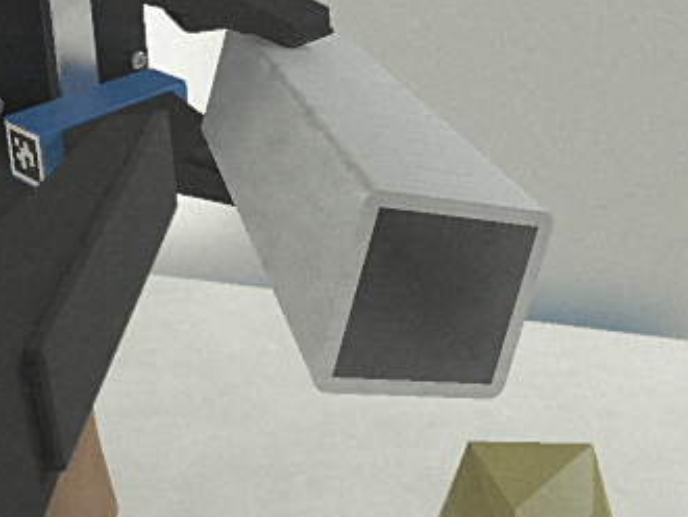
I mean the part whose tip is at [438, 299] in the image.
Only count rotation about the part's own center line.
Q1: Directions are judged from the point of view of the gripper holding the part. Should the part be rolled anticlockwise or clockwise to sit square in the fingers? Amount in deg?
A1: clockwise, 18°
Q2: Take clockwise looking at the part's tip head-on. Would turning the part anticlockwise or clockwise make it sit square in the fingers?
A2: anticlockwise
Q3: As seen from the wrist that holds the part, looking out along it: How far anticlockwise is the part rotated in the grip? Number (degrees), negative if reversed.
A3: 18
